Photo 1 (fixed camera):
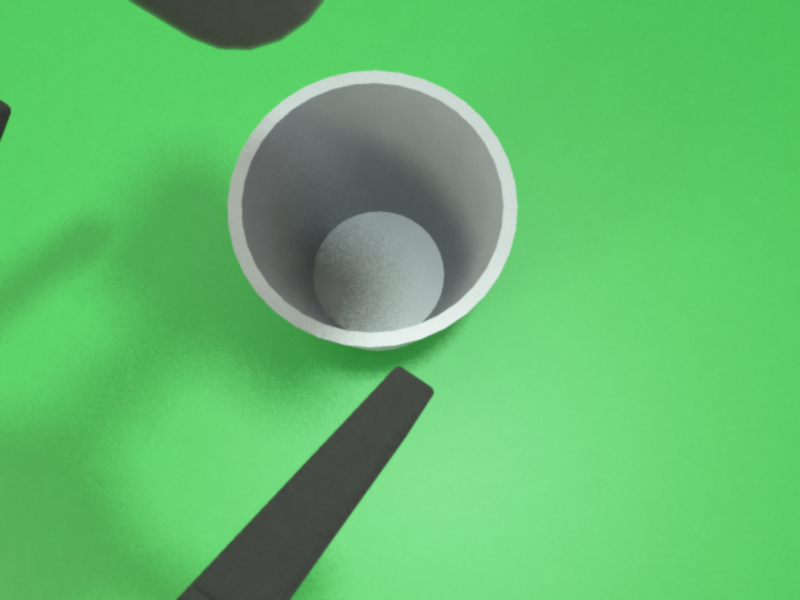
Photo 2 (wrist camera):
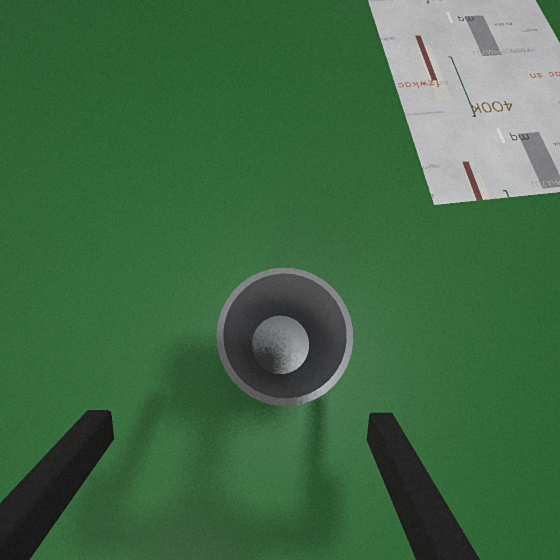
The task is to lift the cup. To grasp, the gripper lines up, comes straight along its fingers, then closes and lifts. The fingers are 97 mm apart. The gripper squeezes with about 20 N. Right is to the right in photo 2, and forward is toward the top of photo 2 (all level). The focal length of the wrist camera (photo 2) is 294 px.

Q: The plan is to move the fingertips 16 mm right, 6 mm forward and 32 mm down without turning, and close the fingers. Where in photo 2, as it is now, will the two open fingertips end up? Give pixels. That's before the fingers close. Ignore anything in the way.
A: (182, 400) and (378, 402)

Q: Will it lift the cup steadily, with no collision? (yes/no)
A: no
